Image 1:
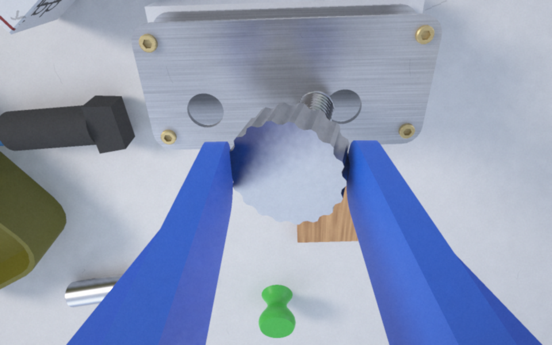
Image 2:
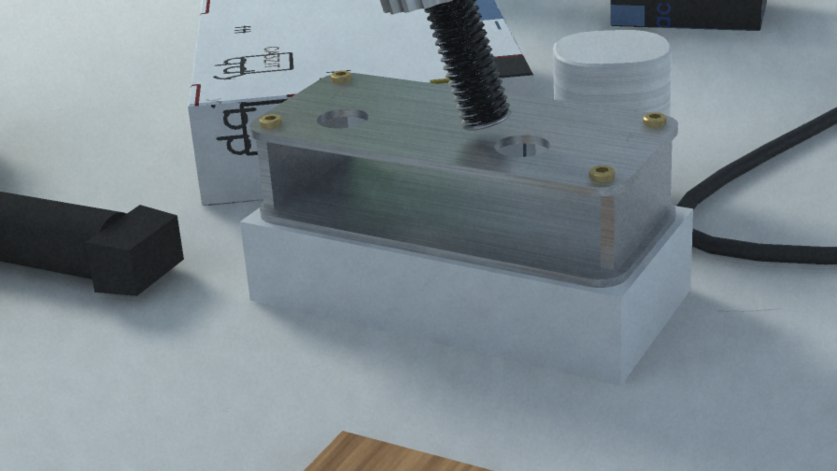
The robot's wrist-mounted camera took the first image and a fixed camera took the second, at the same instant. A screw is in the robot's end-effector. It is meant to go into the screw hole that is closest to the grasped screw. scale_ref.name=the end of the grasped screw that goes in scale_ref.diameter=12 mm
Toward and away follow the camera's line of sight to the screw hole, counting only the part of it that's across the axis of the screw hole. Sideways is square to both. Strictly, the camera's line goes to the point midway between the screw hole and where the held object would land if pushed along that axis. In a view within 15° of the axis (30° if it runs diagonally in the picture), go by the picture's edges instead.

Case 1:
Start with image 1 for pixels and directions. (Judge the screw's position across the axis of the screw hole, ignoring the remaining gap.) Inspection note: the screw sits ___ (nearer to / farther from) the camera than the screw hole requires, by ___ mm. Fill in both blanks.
Nearer to, 4.8 mm
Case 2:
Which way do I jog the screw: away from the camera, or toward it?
away
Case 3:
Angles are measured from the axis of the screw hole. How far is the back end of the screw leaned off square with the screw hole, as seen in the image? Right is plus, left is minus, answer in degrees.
-16°
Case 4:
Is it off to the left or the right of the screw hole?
left
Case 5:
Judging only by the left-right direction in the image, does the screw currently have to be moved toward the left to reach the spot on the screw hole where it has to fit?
No
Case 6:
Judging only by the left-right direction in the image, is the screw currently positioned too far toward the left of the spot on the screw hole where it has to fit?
Yes
